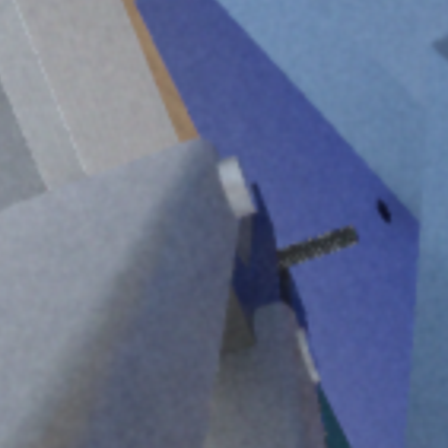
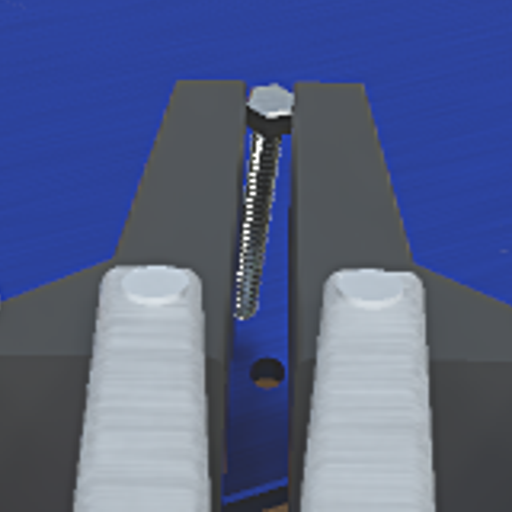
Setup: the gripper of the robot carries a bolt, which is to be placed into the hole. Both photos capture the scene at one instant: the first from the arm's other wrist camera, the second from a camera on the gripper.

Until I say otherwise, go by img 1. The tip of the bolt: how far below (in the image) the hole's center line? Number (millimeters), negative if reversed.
0.9
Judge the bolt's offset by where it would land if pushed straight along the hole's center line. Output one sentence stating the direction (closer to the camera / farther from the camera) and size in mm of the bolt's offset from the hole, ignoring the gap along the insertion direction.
The bolt is 5.7 mm farther from the camera.
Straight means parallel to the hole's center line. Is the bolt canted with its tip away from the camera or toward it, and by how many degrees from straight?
Tip toward the camera, 5°
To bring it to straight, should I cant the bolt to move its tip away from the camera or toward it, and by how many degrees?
Tip away from the camera, 5°
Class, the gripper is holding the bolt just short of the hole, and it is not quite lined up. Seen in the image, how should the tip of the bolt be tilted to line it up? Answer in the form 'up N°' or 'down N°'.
up 7°
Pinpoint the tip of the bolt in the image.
(355, 233)
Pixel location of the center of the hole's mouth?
(383, 211)
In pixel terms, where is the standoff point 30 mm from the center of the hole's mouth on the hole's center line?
(168, 317)
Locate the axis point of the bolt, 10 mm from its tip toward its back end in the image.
(282, 258)
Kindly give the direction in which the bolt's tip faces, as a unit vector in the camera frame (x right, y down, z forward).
[0.94, -0.30, 0.14]
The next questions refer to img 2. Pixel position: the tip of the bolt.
(242, 310)
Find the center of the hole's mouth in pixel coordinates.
(267, 372)
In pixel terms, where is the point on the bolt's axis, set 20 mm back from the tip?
(266, 139)
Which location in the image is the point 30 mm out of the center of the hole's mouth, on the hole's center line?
(276, 134)
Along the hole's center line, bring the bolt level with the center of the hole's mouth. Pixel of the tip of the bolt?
(241, 329)
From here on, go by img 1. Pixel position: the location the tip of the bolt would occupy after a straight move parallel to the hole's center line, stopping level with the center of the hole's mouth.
(372, 225)
